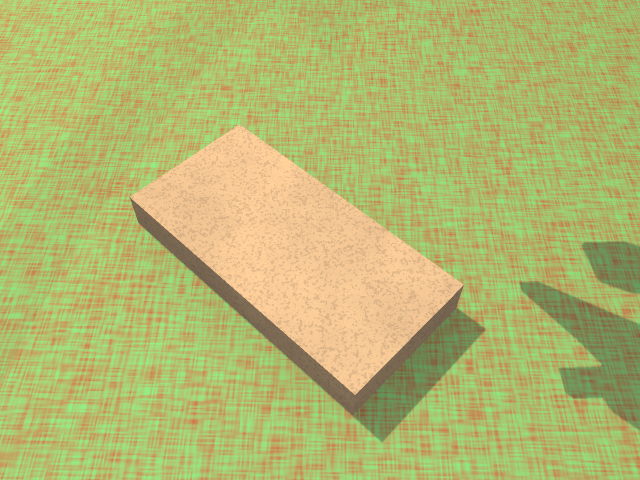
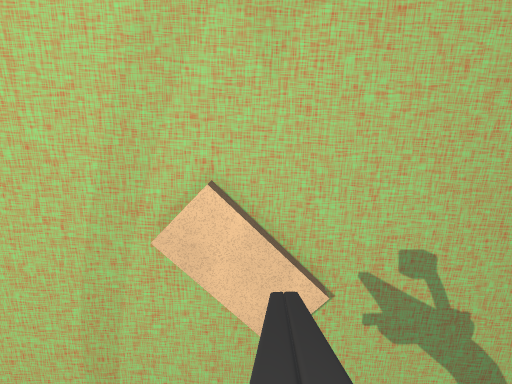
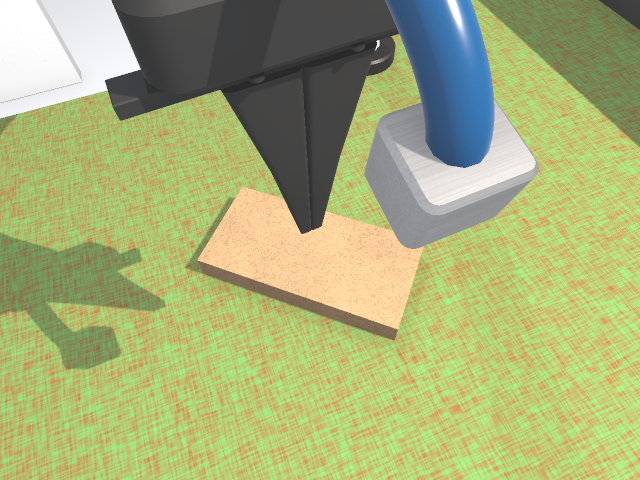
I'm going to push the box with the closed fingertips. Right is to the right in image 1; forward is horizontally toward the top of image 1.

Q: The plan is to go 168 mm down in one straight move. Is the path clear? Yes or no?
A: Yes
